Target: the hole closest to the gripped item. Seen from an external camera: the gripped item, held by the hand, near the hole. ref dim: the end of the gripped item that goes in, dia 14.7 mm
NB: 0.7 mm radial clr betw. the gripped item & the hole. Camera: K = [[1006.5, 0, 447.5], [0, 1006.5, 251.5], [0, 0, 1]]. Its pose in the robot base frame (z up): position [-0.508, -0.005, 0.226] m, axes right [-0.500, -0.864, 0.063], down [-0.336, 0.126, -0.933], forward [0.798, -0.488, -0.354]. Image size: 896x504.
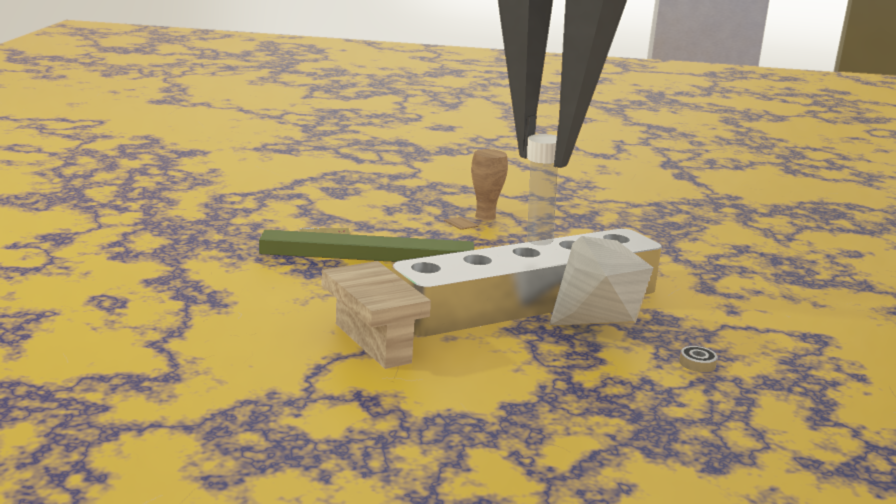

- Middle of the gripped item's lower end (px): (540, 241)
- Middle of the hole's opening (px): (526, 252)
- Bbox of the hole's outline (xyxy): [512, 247, 540, 257]
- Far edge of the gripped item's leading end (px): (540, 236)
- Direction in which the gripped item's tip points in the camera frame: [-0.01, 0.92, 0.39]
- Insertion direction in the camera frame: [-0.06, 0.93, 0.35]
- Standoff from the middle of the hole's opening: 9.3 mm
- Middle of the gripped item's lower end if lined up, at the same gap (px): (528, 236)
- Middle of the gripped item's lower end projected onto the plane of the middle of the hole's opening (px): (538, 256)
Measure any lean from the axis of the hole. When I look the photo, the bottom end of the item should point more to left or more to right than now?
left
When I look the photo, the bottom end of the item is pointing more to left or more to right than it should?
right
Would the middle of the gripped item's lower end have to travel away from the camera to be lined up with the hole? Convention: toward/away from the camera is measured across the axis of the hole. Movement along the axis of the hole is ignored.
Yes
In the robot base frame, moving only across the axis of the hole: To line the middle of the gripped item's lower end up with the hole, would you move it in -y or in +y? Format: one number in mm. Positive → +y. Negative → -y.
2.6
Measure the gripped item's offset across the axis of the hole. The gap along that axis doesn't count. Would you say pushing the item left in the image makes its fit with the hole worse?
No
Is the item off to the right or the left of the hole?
It's off to the right.
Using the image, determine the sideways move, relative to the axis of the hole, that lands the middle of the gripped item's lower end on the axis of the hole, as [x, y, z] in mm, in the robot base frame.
[8.2, 2.6, 0.0]
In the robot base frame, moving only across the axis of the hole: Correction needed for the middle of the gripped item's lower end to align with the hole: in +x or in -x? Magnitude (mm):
8.2 mm +x
